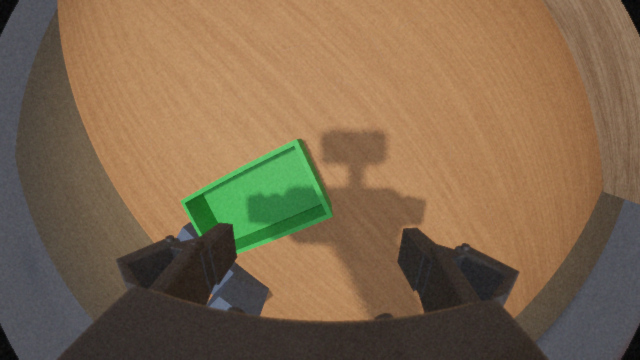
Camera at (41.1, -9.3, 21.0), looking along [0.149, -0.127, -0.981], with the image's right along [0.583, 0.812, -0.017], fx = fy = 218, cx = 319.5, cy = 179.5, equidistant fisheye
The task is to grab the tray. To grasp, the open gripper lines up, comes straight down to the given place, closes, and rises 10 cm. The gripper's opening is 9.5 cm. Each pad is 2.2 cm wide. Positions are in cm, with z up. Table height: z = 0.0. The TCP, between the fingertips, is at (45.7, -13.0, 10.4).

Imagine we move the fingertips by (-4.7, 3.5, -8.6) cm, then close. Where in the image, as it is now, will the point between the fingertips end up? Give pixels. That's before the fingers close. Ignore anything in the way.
(320, 137)

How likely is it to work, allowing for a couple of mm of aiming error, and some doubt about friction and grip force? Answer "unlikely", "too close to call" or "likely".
unlikely
